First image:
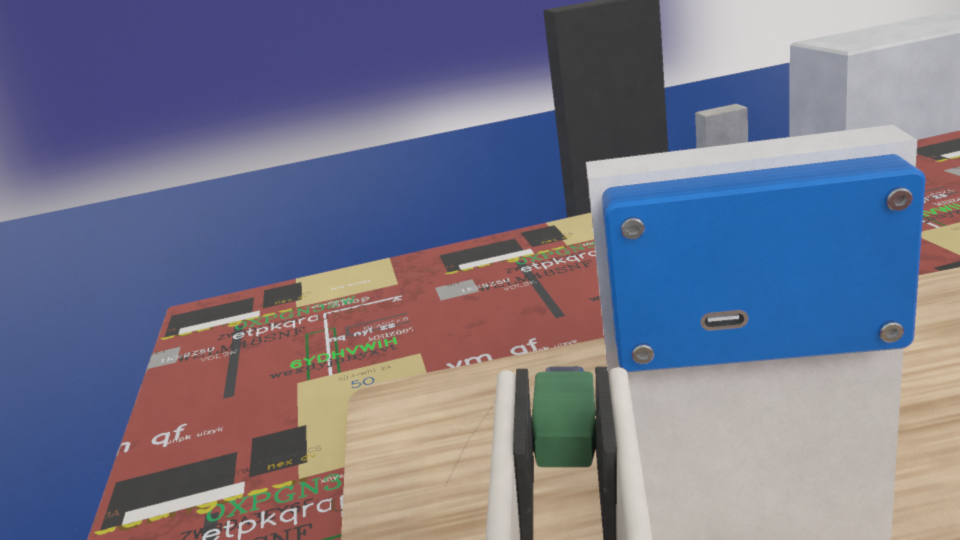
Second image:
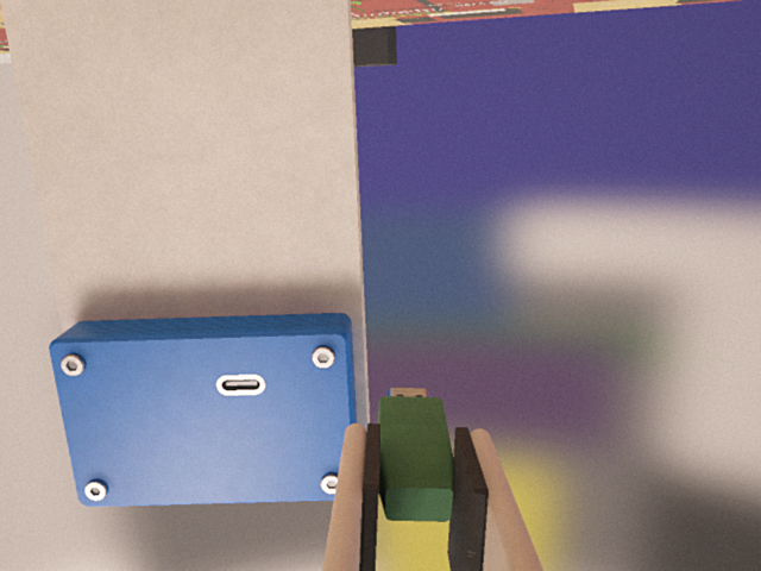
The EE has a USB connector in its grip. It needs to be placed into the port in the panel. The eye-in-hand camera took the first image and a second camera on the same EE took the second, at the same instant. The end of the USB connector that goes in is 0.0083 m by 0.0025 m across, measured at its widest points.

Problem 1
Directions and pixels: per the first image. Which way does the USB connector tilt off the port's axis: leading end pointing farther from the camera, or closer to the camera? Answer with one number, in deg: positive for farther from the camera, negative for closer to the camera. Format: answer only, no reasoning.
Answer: 5
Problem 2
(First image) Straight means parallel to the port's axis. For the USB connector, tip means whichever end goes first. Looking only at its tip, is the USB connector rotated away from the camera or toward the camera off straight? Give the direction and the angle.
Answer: Away from the camera, 5°
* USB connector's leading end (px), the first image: (564, 371)
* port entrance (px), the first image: (724, 320)
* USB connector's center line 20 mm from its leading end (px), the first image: (564, 418)
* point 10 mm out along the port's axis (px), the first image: (733, 342)
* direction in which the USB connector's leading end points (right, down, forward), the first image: [0.11, -0.32, 0.94]
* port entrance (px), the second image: (240, 385)
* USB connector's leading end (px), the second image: (408, 392)
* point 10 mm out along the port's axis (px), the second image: (229, 406)
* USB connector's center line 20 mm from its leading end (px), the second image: (414, 456)
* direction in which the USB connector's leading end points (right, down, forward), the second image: [-0.01, -0.36, 0.93]
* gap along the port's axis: 11.3 mm
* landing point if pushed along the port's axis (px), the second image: (406, 369)
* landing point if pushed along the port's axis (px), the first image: (563, 345)
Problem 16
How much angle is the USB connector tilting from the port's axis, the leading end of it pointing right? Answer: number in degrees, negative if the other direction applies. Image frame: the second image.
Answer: -2
